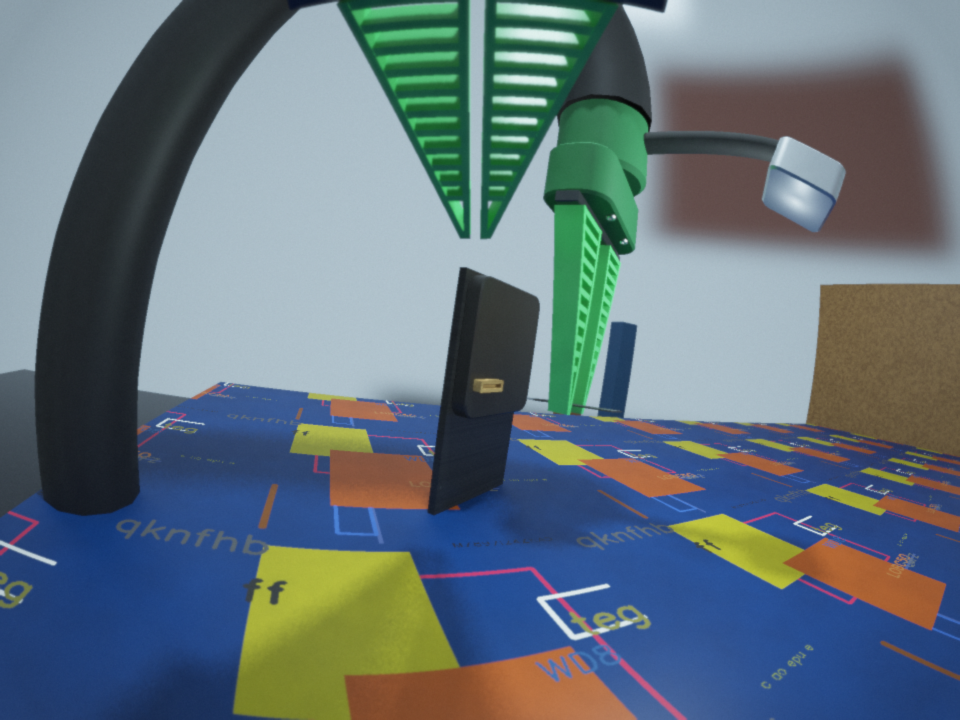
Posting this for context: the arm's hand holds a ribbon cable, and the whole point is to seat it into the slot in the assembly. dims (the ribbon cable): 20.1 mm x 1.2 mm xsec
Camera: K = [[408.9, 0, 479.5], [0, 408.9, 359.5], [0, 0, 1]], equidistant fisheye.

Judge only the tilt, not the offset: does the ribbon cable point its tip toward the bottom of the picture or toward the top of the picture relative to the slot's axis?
down

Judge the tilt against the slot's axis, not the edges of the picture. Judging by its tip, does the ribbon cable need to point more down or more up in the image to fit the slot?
up

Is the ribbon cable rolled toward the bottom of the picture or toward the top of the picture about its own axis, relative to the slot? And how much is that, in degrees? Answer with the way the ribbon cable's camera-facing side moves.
up, 4 degrees

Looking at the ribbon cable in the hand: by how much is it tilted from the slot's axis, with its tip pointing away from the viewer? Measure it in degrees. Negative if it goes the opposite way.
5

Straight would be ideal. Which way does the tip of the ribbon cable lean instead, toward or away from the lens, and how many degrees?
Away from the lens, 5°

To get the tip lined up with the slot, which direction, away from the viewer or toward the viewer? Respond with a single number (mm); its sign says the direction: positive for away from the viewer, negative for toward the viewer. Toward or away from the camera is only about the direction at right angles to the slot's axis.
-6.5

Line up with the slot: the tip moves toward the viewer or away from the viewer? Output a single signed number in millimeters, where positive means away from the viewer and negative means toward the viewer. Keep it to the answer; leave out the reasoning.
-6.5
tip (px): (535, 398)
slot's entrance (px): (492, 386)
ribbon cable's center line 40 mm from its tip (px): (602, 409)
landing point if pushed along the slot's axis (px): (497, 391)
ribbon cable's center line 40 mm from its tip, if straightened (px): (603, 412)
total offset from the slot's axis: 6.9 mm
